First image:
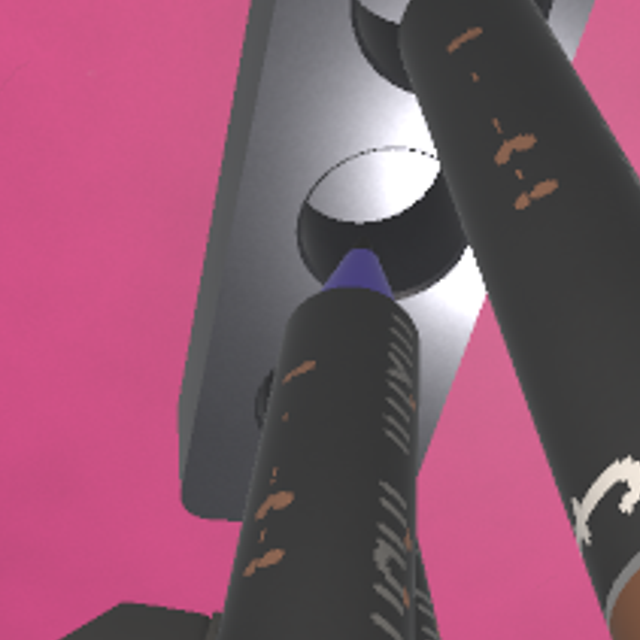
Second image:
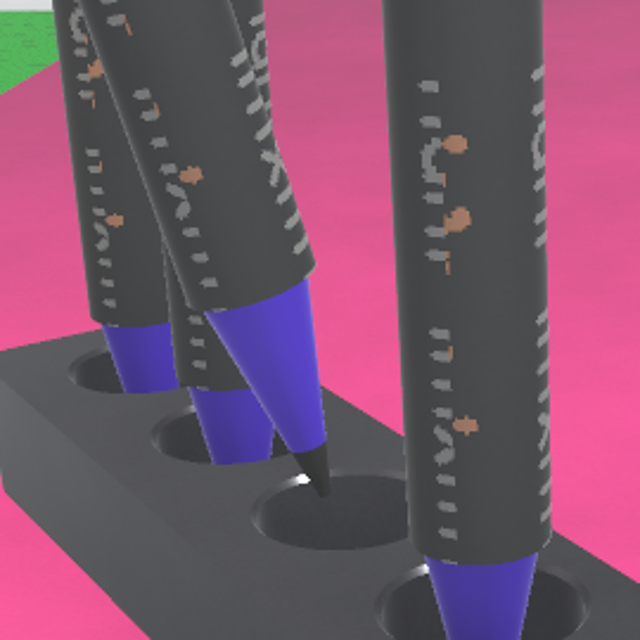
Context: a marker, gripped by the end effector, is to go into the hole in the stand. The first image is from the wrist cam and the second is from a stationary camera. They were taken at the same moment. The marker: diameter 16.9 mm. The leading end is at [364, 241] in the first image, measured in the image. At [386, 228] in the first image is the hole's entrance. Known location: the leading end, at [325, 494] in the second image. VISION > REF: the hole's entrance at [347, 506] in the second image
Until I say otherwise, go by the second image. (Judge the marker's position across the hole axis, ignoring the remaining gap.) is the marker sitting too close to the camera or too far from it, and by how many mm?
too close to the camera, 2.2 mm
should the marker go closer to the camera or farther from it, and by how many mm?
farther from the camera, 2.2 mm
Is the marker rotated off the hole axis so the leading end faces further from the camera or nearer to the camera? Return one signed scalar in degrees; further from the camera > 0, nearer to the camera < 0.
0
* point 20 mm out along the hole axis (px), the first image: [408, 310]
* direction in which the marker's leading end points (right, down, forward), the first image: [0.07, -0.57, 0.82]
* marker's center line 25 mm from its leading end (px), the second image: [266, 324]
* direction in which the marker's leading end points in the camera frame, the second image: [0.27, 0.87, 0.41]
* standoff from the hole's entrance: 3.1 mm
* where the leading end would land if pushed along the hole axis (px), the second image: [326, 515]
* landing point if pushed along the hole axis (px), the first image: [361, 229]
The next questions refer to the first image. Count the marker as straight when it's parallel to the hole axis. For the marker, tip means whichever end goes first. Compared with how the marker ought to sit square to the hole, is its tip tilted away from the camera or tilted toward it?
Away from the camera
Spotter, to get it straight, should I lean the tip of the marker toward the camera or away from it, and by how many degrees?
Toward the camera, 11°
